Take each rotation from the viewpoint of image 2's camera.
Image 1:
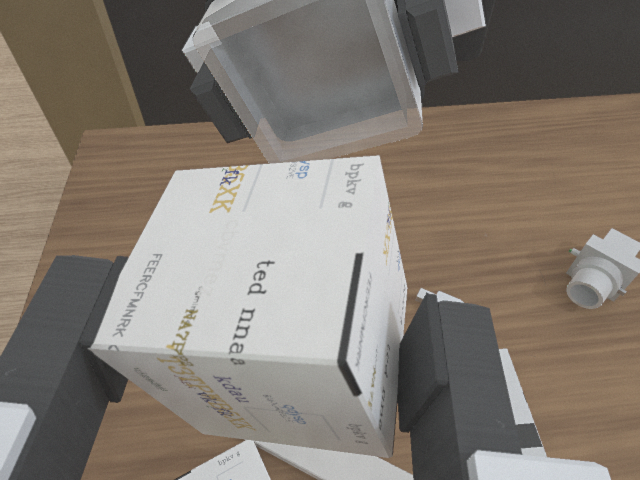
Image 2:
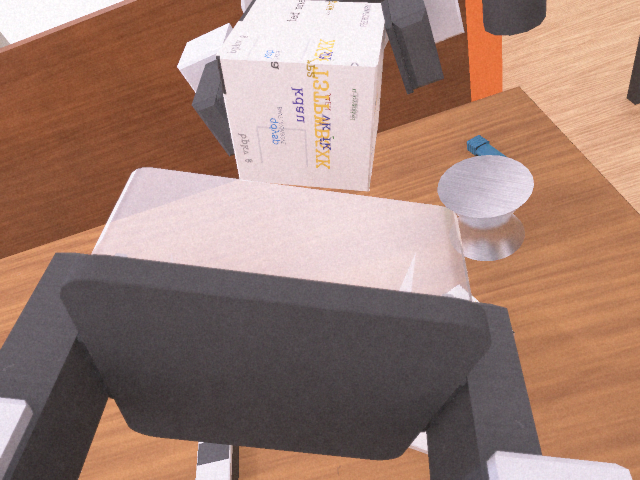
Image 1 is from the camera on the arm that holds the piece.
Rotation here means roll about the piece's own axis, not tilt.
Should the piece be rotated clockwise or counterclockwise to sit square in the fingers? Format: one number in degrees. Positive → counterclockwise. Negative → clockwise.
22
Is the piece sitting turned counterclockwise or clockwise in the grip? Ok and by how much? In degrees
clockwise, 22°
